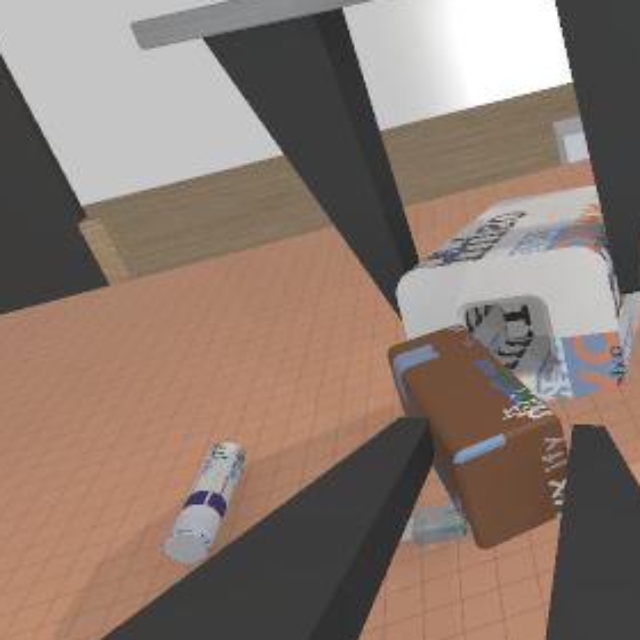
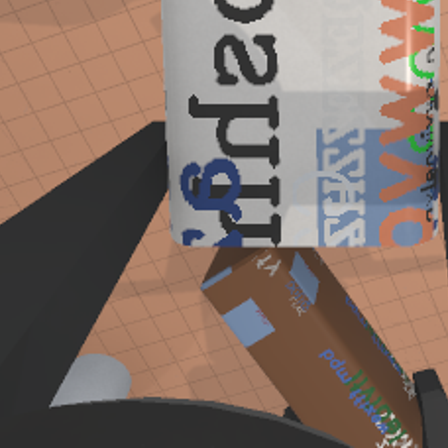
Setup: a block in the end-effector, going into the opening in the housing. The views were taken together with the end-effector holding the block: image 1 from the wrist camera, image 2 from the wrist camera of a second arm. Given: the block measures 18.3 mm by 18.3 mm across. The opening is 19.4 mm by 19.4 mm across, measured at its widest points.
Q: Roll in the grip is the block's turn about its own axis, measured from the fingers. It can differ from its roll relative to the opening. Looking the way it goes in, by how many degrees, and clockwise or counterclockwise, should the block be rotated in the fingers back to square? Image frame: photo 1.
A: It should be rotated 14° clockwise back to square.
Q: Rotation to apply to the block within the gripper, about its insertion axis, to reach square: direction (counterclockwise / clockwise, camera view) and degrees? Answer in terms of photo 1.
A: clockwise, 14°
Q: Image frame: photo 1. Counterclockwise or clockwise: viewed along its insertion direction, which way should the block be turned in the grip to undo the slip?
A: It should be turned clockwise in the grip.
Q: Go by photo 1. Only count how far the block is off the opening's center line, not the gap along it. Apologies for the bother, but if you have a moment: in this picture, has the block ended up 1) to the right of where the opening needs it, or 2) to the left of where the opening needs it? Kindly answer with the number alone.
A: 2
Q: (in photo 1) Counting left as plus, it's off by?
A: 14 mm
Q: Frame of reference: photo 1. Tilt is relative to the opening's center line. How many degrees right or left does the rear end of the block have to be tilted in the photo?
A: 33° left.
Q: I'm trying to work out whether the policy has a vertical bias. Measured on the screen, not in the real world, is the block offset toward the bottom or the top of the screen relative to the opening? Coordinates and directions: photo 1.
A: Bottom
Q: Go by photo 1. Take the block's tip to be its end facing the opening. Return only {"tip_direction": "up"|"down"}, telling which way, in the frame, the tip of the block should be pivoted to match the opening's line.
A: {"tip_direction": "up"}
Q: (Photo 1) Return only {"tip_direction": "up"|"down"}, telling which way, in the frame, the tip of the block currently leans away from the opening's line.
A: {"tip_direction": "down"}
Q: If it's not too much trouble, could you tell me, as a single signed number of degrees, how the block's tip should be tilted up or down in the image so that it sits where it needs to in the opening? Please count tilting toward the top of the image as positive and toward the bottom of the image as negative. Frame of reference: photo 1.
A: +4°
